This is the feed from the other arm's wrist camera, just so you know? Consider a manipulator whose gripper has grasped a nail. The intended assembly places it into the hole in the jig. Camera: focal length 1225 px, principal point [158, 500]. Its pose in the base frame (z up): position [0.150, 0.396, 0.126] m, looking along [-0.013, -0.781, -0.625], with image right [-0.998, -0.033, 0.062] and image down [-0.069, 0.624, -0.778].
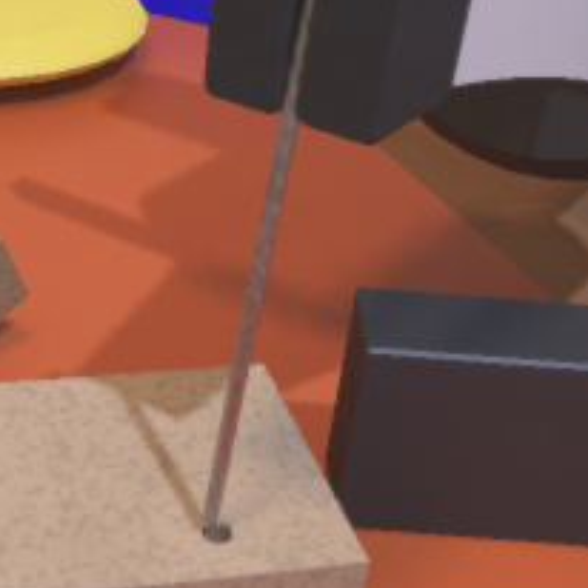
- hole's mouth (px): [217, 533]
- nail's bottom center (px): [207, 533]
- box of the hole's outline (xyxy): [201, 523, 233, 543]
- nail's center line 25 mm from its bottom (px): [243, 354]
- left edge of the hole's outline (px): [201, 531]
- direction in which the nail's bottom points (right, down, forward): [-0.14, 0.84, 0.52]
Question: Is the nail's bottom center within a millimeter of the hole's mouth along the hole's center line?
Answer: yes
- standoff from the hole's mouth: 0.2 mm
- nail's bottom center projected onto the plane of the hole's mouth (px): [207, 534]
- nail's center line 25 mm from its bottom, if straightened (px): [226, 365]
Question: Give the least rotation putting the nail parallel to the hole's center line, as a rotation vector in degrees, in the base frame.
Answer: [-7, 5, 0]
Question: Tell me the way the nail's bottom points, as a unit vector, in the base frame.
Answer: [0.08, 0.12, -0.99]
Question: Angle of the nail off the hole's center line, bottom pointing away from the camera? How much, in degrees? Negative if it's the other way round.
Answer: -7.4
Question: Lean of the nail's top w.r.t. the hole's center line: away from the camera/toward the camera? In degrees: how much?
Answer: away, 7.4°
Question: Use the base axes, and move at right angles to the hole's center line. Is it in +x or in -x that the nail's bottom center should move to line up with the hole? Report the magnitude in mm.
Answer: -x, 1.3 mm
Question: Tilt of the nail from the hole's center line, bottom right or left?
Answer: left
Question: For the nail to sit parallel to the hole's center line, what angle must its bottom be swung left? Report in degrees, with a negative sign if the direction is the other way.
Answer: -4.0
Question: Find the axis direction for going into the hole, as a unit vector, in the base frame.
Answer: [0.00, 0.00, -1.00]
